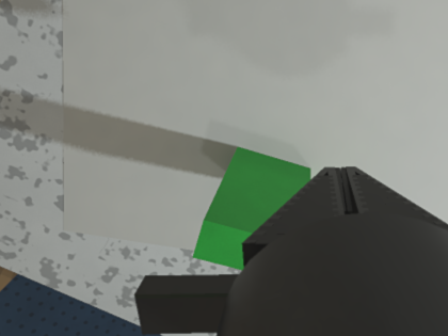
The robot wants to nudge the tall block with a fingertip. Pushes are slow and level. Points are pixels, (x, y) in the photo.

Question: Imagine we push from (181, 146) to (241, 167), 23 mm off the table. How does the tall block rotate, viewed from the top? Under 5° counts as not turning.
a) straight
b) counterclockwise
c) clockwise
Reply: c

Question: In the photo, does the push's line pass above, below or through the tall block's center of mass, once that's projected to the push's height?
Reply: Above it

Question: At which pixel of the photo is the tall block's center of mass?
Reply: (262, 204)

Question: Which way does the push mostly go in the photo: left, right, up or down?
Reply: right
